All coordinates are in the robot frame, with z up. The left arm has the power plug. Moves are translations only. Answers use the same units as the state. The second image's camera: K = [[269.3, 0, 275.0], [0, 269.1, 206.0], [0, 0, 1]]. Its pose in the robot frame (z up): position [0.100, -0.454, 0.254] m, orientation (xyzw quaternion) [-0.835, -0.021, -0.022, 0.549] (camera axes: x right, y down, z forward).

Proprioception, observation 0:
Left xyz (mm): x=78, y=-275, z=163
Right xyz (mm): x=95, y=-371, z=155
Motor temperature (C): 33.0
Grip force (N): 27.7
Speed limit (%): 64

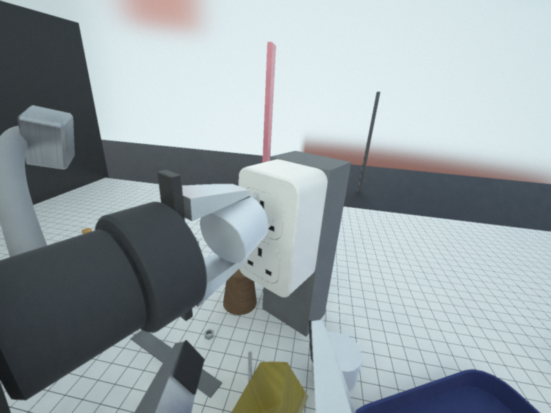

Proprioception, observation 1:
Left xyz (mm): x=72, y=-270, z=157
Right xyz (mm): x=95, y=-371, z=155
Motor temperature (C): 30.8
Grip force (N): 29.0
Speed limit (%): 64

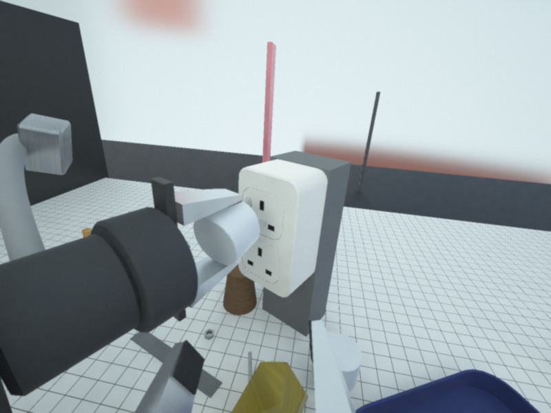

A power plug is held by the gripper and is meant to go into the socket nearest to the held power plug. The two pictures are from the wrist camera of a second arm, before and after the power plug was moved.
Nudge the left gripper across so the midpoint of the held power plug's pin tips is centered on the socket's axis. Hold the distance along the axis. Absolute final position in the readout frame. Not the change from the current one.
x=75, y=-272, z=151

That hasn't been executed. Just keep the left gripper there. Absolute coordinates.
x=72, y=-270, z=157
